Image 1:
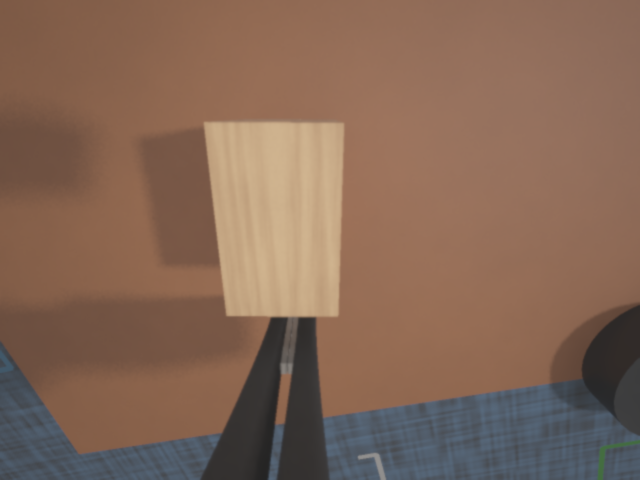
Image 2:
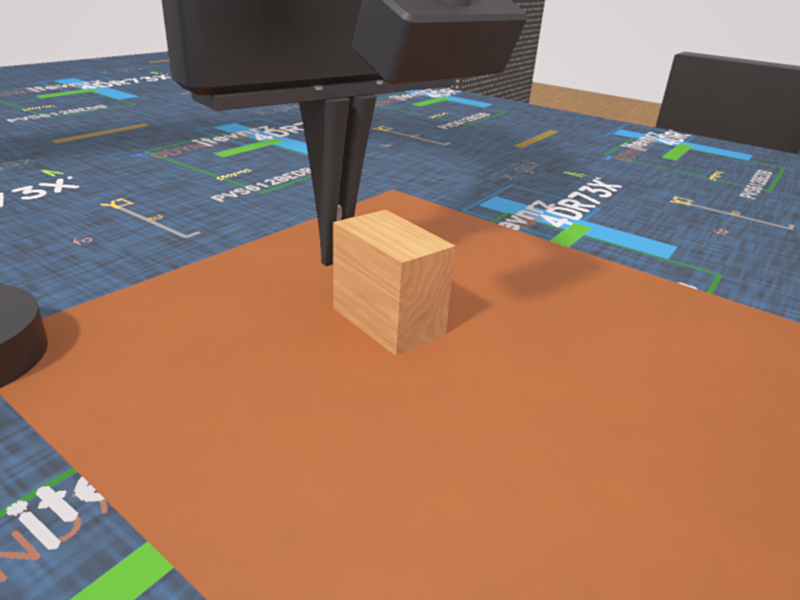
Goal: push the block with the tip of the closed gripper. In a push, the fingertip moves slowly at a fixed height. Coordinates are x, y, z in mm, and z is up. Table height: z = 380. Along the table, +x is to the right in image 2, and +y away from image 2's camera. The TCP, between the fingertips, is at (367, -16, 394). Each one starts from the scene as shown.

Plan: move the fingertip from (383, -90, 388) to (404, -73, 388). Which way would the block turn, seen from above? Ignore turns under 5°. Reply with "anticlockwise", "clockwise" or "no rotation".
anticlockwise

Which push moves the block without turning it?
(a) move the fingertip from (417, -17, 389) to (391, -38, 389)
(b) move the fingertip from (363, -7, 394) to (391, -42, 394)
(b)

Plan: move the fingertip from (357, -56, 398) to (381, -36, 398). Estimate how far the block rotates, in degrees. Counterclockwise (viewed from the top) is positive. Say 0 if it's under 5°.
-33
